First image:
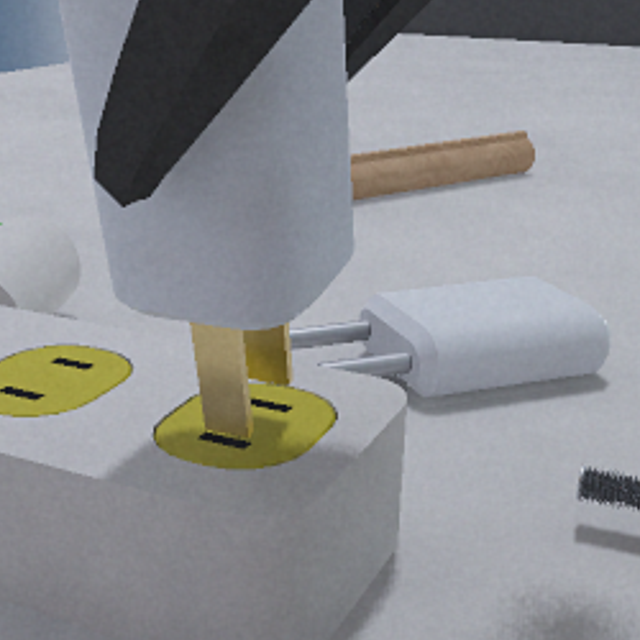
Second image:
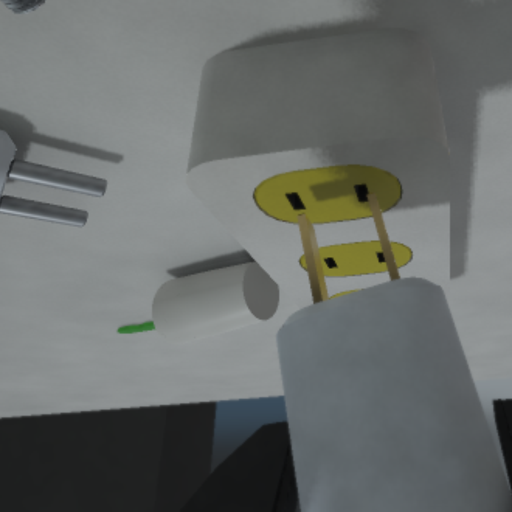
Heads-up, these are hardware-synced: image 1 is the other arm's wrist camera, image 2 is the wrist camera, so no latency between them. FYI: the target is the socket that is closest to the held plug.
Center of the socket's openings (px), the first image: [246, 422]
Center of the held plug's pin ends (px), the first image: [250, 406]
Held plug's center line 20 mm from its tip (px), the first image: [235, 270]
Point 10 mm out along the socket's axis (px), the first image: [246, 354]
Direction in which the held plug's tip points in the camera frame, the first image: [0.11, 0.83, 0.55]
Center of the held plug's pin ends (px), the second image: [339, 209]
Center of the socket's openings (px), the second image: [328, 197]
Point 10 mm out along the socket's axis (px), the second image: [330, 248]
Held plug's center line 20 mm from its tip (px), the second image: [365, 319]
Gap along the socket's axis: 3.7 mm
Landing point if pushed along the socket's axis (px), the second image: [338, 191]
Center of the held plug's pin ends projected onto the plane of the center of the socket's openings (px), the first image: [250, 430]
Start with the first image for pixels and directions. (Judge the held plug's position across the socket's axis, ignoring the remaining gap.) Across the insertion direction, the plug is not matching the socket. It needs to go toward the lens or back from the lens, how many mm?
Back from the lens, 2.7 mm.
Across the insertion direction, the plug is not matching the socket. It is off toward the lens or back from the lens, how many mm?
Toward the lens, 2.7 mm.
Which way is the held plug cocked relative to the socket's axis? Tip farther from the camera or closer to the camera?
Farther
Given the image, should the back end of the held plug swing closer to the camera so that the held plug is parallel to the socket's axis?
No
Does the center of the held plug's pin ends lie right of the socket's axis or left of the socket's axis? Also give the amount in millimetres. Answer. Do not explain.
0.6 mm right
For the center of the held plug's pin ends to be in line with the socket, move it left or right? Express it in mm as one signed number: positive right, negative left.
-0.6
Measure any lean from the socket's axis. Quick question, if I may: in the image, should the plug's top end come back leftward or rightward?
It should come back 5° rightward.
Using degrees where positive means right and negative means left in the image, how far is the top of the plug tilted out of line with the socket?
-5°
